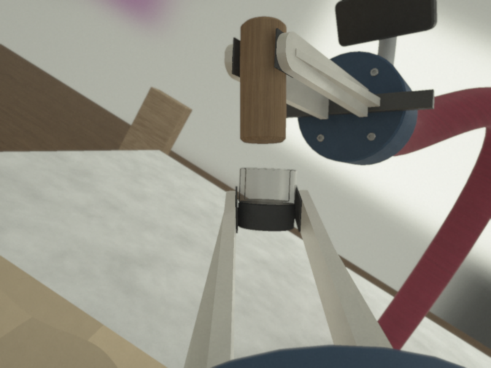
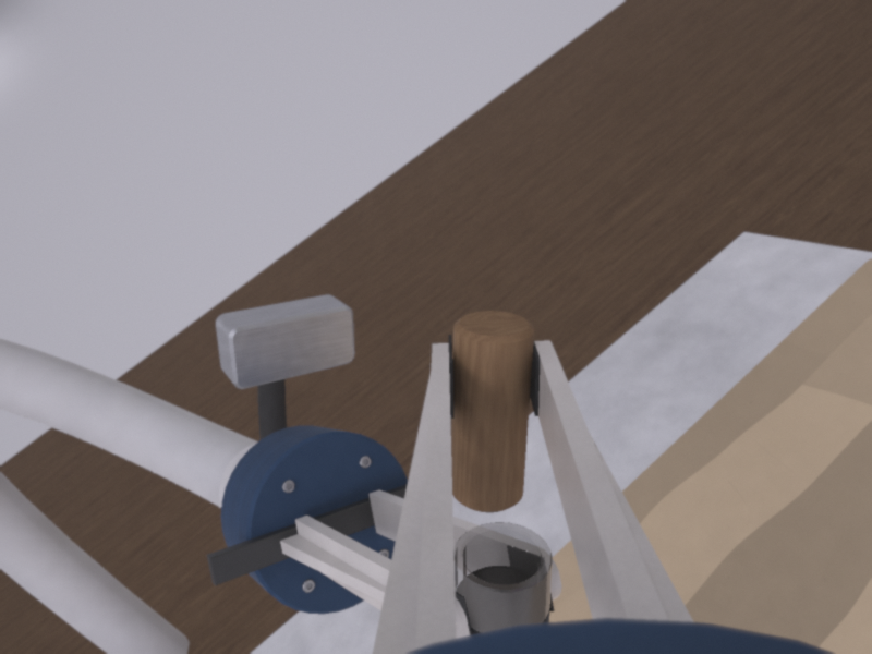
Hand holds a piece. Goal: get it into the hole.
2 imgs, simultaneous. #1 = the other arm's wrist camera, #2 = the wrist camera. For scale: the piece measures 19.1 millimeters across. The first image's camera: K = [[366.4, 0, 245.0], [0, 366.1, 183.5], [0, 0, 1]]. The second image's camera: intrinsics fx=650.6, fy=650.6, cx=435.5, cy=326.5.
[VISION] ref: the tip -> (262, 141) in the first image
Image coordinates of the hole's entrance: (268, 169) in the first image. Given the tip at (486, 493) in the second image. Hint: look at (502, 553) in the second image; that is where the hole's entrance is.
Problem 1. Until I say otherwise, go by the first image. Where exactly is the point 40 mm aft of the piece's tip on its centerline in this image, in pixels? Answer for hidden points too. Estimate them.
(263, 45)

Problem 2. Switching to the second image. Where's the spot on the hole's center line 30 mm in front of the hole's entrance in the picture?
(503, 453)

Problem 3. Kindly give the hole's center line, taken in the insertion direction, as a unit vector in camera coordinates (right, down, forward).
[0.03, 0.92, 0.38]

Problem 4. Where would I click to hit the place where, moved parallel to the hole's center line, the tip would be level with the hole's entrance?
(487, 526)

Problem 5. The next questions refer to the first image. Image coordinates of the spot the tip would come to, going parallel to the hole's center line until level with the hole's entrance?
(261, 168)

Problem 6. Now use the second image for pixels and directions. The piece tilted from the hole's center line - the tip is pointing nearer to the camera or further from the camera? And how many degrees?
Nearer, 0.9 degrees

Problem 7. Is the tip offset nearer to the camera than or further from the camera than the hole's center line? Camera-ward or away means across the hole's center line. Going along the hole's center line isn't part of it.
Further

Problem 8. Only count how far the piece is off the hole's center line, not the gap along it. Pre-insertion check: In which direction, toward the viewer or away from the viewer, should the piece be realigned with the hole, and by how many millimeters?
Toward the viewer, 10.4 mm

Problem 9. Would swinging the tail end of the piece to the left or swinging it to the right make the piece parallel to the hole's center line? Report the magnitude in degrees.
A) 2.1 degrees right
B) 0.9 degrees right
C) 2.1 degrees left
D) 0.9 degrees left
C

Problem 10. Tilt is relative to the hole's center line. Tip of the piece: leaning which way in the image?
Left

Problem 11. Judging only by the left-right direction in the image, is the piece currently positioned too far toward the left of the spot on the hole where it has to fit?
Yes

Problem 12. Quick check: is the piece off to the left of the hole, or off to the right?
It's off to the left.

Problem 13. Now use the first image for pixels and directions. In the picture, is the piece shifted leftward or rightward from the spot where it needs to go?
It's shifted leftward.
